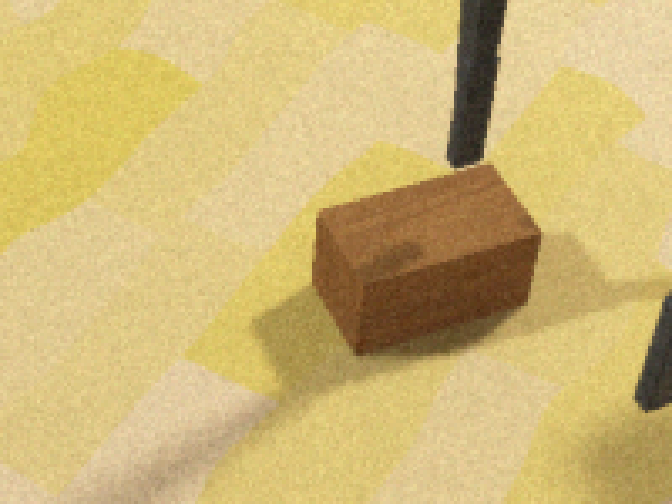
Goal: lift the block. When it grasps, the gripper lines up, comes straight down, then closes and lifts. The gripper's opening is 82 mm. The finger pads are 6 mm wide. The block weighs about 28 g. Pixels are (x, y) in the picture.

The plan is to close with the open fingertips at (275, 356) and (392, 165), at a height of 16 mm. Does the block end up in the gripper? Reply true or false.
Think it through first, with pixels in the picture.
Way in: clear.
The fingers overlap it by 13 mm from their tips.
They only catch its edge, so the first finger pushes it aside.
Answer: false
